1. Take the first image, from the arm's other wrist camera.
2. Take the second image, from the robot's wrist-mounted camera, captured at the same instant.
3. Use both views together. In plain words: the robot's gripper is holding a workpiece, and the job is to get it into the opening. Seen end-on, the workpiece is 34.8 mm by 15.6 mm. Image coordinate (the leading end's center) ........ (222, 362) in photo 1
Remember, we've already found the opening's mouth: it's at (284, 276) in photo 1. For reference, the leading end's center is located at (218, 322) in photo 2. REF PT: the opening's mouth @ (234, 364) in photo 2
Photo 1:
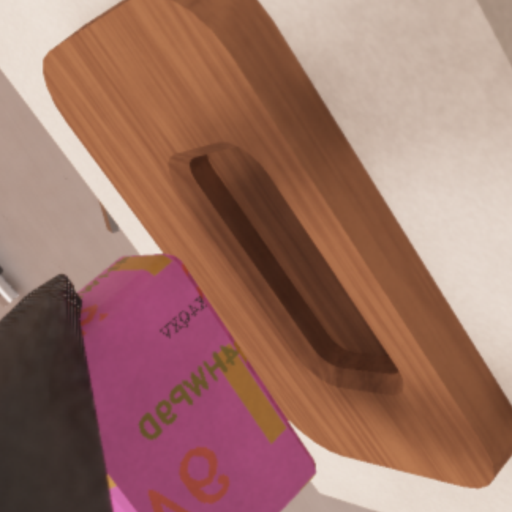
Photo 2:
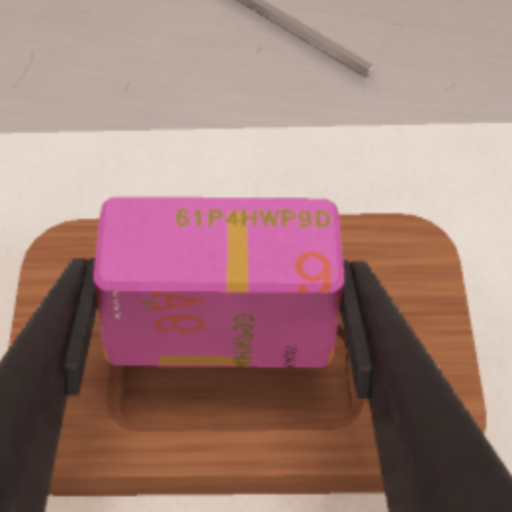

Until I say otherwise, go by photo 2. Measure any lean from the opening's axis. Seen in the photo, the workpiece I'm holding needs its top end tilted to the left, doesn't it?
Yes
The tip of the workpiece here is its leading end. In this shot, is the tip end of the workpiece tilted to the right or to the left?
It's tilted to the left.
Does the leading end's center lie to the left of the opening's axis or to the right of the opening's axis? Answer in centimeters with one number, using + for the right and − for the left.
-0.20
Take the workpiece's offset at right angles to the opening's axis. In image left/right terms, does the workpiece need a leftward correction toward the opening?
No
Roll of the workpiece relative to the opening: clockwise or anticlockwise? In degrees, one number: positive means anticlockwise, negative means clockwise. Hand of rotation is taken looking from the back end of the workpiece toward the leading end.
0
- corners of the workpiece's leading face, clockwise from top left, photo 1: (126, 258), (177, 254), (319, 467), (259, 450)
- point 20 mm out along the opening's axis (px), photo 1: (181, 380)
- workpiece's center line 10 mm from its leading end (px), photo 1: (166, 414)
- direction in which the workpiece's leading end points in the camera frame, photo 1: [0.68, -0.61, 0.40]
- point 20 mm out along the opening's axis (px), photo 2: (230, 298)
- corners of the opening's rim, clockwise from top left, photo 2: (124, 315), (344, 312), (353, 416), (116, 419)
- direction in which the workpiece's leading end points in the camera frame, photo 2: [0.00, 0.74, 0.67]
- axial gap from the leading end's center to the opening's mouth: 1.45 cm
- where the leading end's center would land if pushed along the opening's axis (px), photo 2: (222, 368)
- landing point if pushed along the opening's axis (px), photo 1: (295, 288)
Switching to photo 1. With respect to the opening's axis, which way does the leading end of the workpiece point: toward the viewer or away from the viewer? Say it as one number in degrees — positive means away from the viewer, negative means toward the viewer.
1
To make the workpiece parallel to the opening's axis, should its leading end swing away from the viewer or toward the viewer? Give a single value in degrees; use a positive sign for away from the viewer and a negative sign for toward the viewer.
-1
